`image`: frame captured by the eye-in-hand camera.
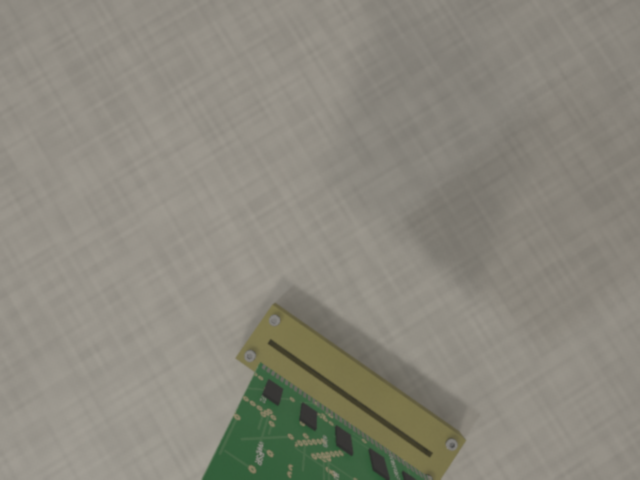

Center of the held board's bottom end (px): (364, 435)
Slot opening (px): (349, 397)
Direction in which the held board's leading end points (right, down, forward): [-0.02, -0.02, 1.00]
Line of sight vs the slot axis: 23°
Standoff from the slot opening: 38.3 mm
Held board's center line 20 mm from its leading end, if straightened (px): (371, 469)
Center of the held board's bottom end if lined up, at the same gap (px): (356, 440)
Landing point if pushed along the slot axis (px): (355, 393)
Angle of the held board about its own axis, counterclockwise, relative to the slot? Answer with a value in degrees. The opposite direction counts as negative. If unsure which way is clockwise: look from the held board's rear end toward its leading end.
0
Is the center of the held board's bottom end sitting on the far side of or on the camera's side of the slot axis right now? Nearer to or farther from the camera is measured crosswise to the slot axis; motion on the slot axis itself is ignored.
Camera's side
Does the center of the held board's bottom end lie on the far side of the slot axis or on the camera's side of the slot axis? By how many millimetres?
Camera's side, 1.5 mm
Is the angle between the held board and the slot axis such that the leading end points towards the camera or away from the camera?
Towards
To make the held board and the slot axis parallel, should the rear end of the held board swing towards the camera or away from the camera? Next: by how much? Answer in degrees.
Towards, 4°
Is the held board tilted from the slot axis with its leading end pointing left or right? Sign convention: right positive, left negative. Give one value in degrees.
0
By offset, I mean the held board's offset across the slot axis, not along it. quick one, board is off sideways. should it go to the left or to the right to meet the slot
to the left
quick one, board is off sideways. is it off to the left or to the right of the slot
to the right
